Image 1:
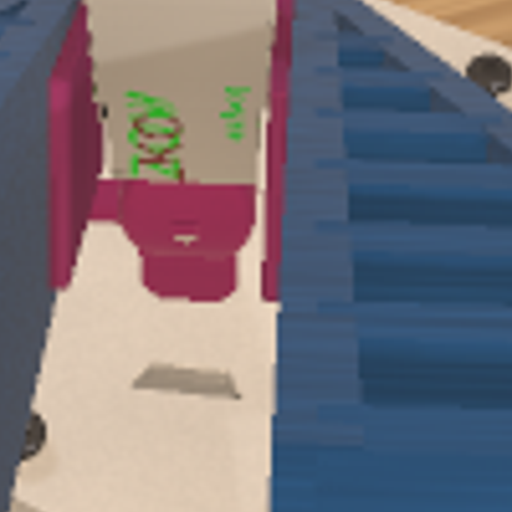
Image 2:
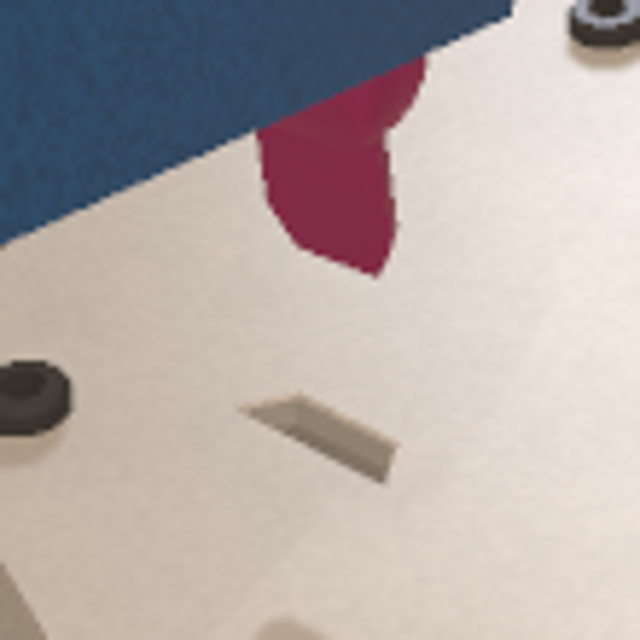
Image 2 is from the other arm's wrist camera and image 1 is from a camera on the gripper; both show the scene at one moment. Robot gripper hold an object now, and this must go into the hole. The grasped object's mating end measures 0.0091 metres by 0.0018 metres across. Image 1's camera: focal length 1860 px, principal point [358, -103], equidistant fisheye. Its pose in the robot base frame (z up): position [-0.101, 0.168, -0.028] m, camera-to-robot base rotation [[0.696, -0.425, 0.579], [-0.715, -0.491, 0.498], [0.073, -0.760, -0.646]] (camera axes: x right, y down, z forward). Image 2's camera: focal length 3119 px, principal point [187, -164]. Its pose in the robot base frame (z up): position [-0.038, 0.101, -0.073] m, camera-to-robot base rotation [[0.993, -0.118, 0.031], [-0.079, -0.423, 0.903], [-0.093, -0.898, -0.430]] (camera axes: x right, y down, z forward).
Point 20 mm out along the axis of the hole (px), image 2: [298, 129]
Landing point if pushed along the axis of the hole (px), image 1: [190, 357]
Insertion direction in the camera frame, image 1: [-0.07, 0.76, 0.65]
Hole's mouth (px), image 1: [187, 379]
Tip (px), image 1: [190, 295]
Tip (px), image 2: [344, 258]
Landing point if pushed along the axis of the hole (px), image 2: [357, 407]

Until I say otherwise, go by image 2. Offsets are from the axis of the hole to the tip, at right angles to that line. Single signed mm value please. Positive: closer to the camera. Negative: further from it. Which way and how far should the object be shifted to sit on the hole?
1.9

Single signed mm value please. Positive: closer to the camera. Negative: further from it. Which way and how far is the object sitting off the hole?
-1.9
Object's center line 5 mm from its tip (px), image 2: [334, 183]
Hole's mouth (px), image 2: [325, 430]

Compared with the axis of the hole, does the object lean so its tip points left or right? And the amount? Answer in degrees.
2° right
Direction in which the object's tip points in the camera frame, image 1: [-0.05, 0.73, 0.68]
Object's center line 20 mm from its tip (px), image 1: [187, 165]
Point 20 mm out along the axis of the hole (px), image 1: [188, 254]
